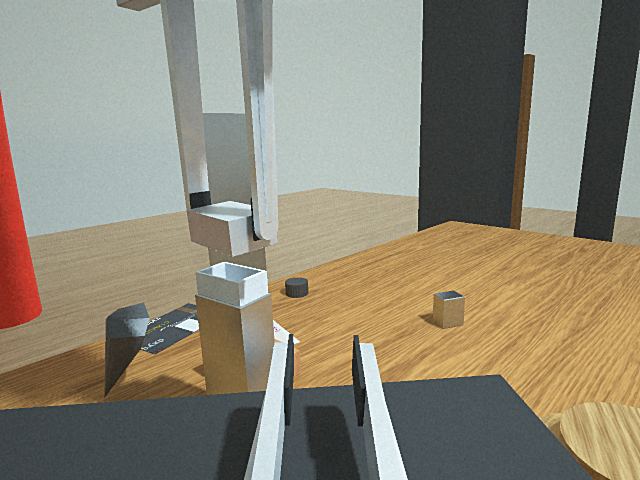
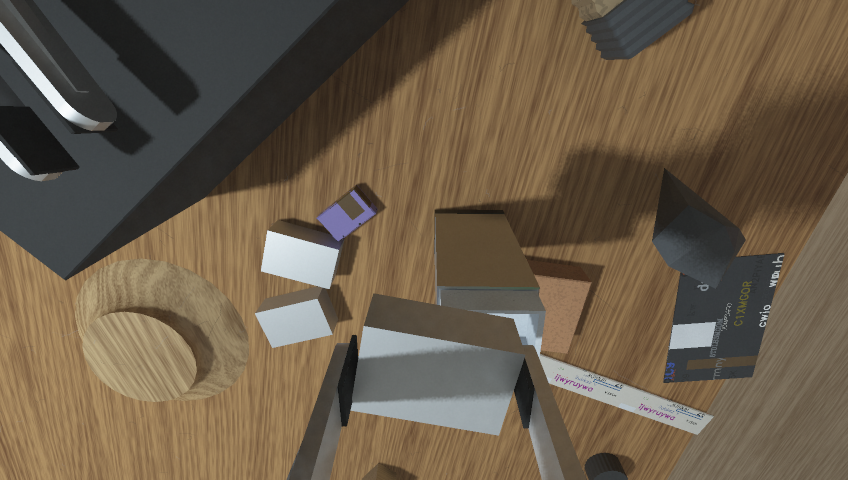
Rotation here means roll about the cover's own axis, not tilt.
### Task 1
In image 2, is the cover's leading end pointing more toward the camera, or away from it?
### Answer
Away
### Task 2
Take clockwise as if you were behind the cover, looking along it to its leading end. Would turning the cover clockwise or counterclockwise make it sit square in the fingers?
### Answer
Counterclockwise
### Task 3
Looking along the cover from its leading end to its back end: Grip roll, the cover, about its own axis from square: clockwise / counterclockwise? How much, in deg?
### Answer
10° counterclockwise
